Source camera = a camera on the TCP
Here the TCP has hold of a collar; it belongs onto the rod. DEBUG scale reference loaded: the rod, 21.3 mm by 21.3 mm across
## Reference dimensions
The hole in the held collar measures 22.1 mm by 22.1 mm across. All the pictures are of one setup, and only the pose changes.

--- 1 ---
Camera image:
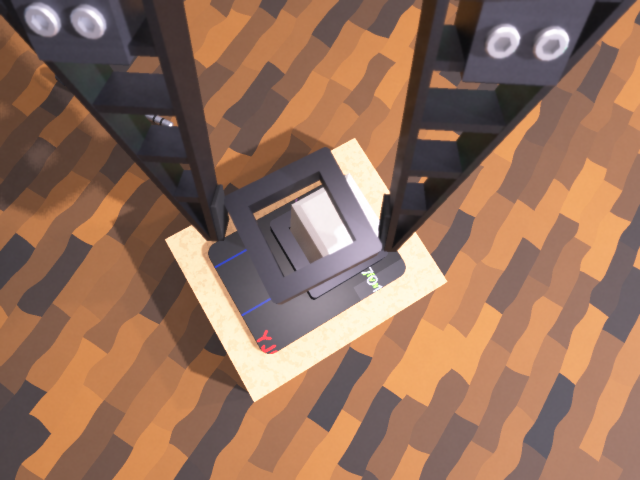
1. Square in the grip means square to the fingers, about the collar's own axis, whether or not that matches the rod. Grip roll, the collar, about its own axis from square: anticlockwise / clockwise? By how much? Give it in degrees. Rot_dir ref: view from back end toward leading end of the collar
31° anticlockwise
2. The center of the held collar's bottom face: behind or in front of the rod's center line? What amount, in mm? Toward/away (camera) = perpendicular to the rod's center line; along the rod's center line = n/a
8.9 mm in front
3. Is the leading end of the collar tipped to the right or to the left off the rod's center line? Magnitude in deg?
4° right
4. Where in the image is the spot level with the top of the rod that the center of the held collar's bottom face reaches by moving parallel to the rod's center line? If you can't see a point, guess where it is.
[302, 233]

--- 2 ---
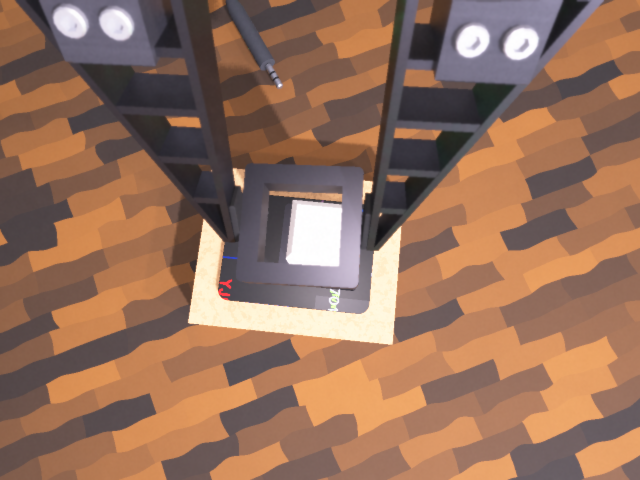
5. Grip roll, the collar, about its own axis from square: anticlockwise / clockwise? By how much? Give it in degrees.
0°
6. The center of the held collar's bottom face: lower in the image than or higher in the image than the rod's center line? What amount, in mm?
4.6 mm lower
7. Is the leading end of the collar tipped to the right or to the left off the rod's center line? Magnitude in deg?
4° right
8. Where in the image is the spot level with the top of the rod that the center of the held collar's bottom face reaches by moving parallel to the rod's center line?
[307, 243]

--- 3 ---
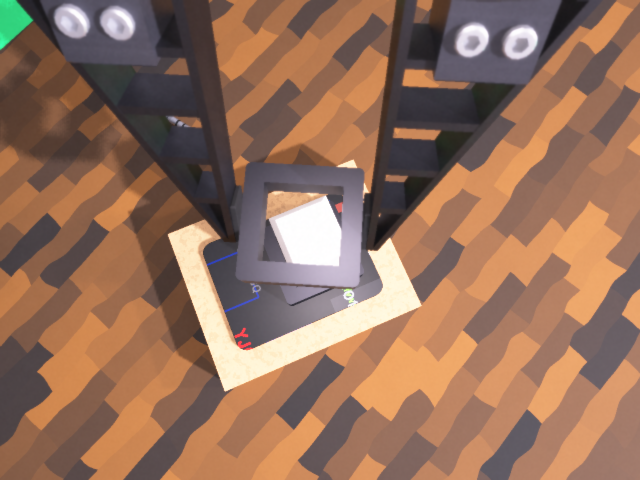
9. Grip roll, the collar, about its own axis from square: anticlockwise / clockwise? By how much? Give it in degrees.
0°
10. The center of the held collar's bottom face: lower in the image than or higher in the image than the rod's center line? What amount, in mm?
3.6 mm lower
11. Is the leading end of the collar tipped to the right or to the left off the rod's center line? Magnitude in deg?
1° right
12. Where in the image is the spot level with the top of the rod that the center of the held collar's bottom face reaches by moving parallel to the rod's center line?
[305, 243]

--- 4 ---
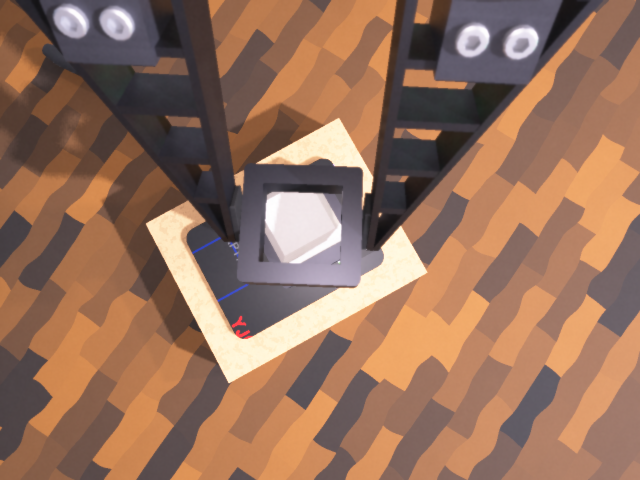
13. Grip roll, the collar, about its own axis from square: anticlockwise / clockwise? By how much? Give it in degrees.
1° anticlockwise
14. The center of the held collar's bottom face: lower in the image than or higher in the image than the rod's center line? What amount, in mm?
4.2 mm lower
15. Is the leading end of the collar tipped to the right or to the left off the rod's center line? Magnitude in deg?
0°
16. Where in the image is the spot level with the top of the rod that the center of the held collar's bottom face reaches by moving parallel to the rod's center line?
[303, 230]

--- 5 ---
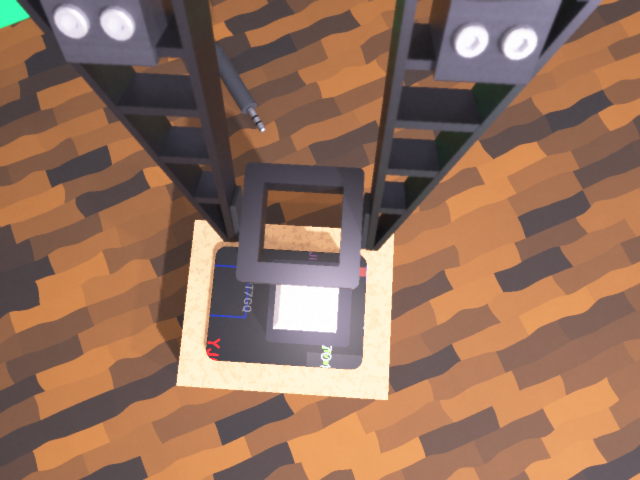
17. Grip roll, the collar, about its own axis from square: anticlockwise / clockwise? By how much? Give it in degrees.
0°
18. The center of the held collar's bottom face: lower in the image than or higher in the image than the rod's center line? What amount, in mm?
18.8 mm higher
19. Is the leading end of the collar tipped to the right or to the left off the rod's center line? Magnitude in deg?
0°
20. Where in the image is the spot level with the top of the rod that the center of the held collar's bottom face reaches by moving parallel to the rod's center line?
[306, 242]

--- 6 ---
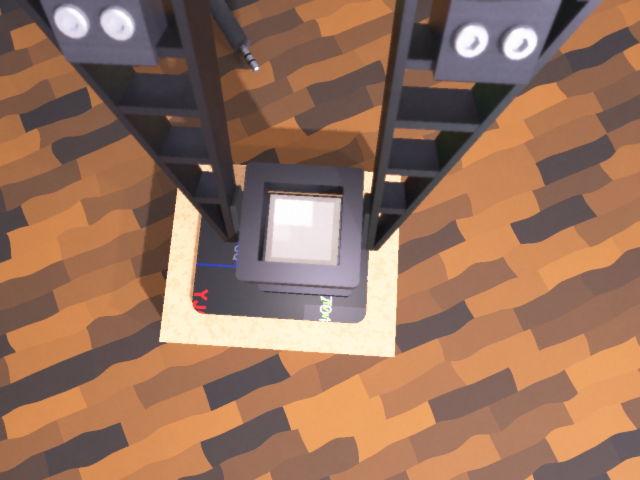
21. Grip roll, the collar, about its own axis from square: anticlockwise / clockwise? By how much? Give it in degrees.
0°
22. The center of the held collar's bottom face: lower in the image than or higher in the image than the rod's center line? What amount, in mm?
0.0 mm
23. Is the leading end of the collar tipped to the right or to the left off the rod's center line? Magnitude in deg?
0°
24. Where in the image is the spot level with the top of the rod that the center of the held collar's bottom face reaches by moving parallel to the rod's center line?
[302, 229]

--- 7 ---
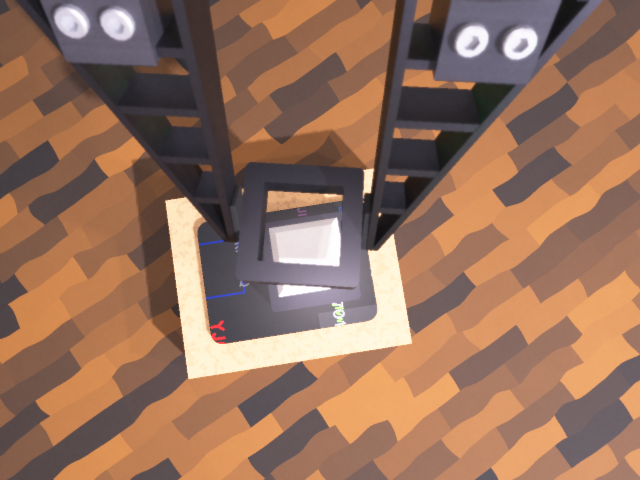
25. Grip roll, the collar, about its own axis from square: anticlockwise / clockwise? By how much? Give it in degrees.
0°
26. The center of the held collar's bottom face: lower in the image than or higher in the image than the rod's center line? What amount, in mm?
7.7 mm higher
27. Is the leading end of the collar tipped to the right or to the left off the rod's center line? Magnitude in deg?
1° right
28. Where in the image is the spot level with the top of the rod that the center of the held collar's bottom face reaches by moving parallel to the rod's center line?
[303, 231]
